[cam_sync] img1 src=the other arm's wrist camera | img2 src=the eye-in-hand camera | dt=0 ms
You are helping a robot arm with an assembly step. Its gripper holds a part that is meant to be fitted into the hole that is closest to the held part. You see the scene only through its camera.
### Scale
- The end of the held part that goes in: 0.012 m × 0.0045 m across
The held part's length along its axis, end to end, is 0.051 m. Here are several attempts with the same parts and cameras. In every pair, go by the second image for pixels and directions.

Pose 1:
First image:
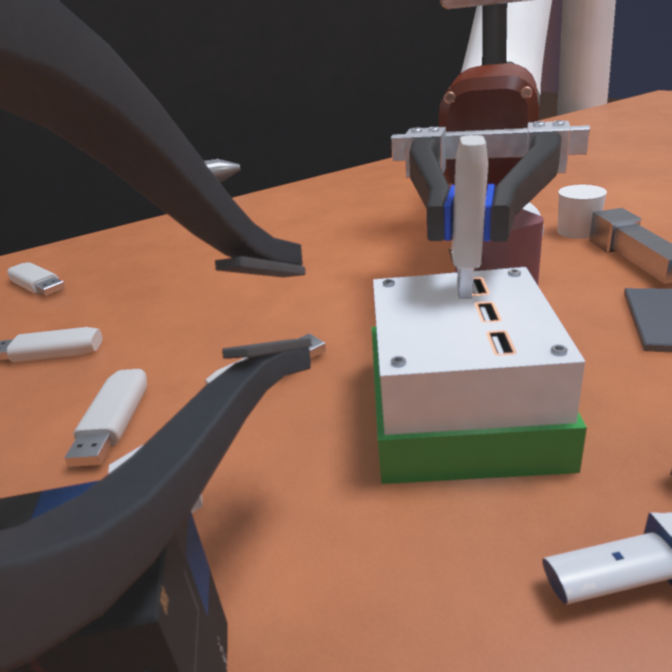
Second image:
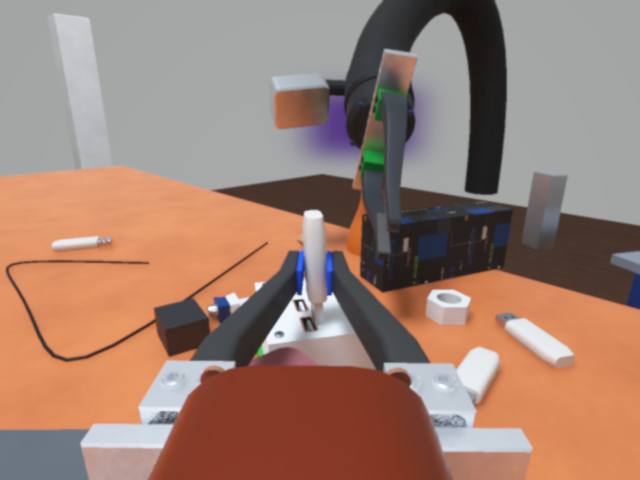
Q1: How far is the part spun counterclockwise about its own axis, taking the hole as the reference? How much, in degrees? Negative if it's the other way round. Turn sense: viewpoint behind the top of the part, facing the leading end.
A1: -5
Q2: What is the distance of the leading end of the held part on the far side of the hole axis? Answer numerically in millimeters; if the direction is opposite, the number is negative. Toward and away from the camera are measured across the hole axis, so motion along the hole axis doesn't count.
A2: 4.6
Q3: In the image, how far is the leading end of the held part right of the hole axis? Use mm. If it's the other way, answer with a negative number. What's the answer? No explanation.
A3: 4.2

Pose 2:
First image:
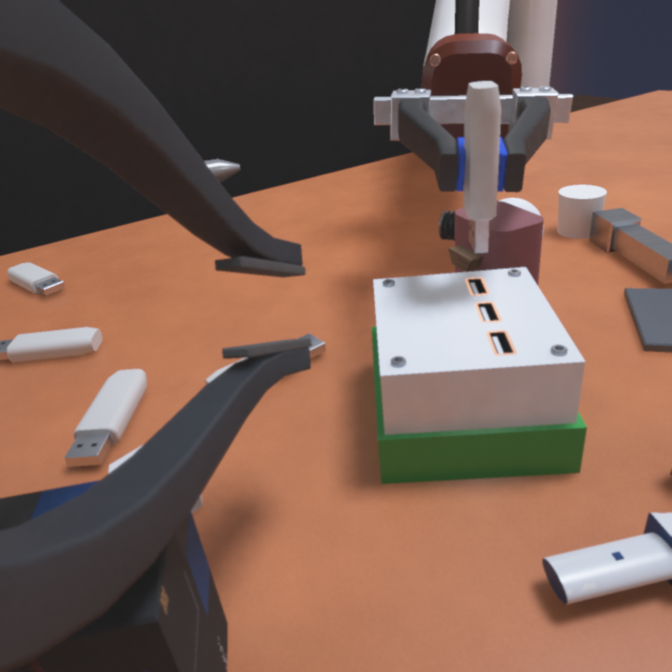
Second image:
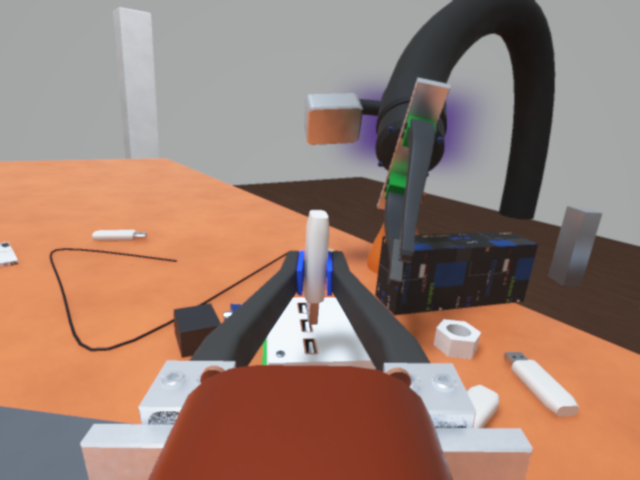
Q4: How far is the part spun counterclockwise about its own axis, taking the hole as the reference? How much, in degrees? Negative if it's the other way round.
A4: 0
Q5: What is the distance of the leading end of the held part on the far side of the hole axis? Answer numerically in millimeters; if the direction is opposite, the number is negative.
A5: 0.0
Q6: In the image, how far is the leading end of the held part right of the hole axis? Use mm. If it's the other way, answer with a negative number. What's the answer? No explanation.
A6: 0.0
